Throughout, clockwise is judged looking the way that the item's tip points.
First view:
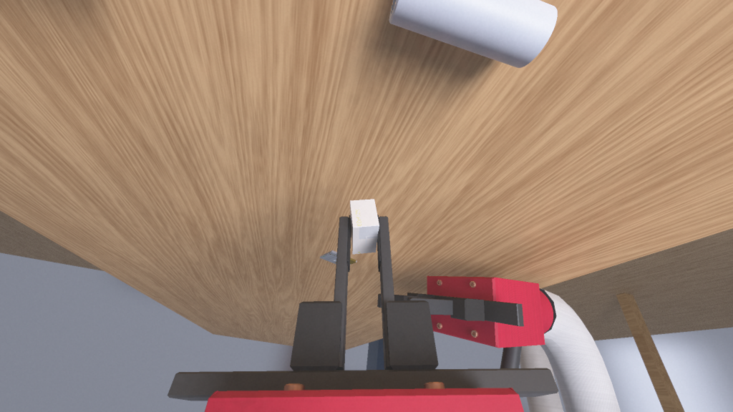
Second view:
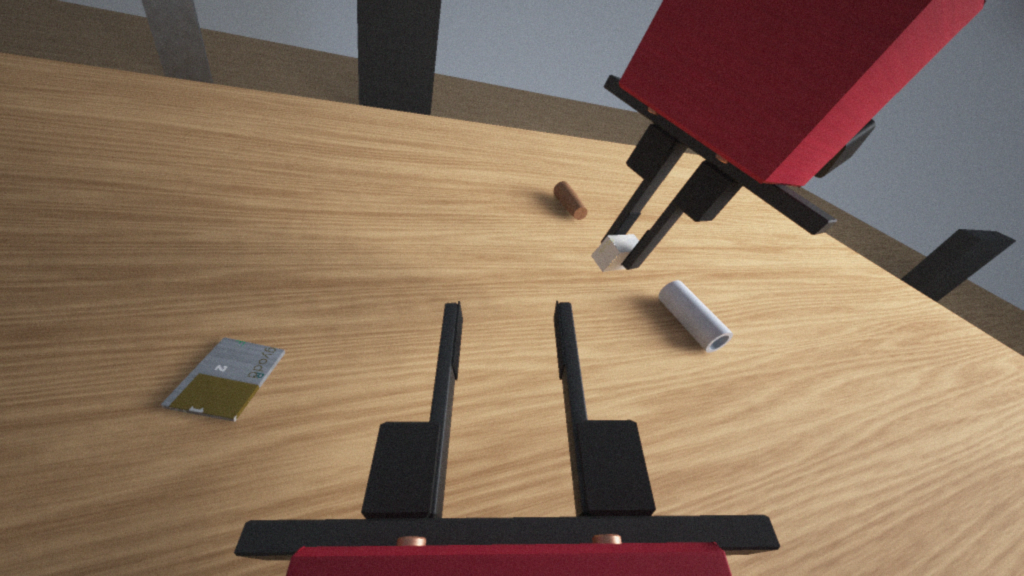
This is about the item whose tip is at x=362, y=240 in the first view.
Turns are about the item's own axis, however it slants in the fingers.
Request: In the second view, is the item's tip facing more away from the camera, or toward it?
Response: toward
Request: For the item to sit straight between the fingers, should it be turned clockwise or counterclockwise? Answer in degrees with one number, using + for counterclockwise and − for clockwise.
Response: -6.4
